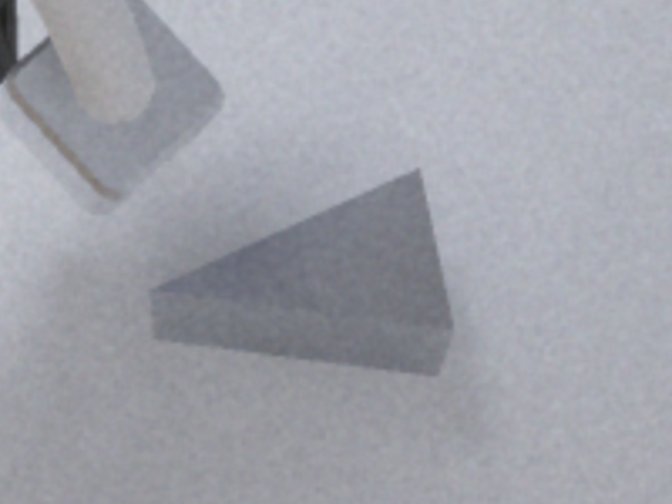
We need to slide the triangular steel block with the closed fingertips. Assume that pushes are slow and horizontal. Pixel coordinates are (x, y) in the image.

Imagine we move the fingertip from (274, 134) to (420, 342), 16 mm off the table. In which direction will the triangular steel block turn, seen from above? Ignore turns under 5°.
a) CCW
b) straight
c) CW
c
